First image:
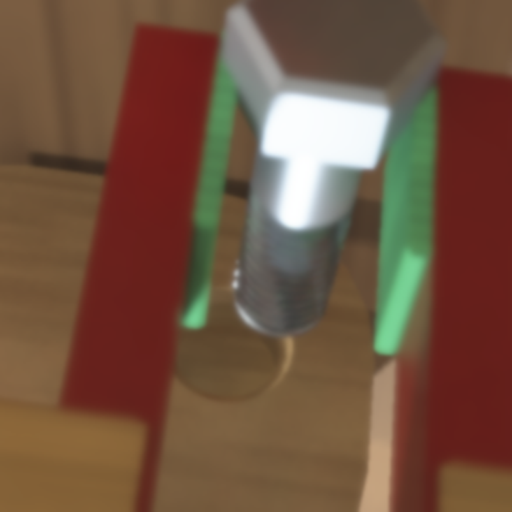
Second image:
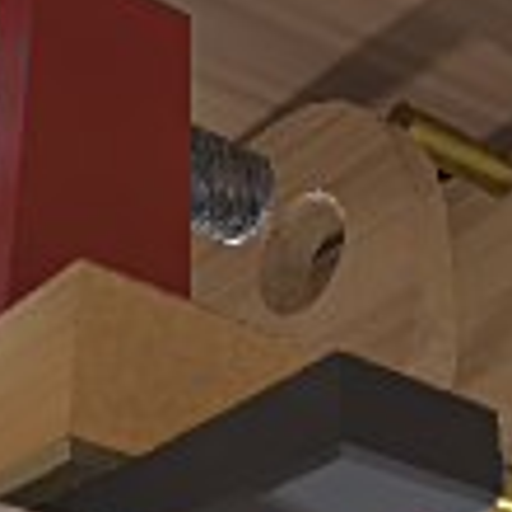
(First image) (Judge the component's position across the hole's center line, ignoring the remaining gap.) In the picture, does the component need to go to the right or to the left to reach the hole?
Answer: It needs to go to the left.

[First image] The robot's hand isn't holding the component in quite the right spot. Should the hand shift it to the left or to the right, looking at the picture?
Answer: It should shift it to the left.
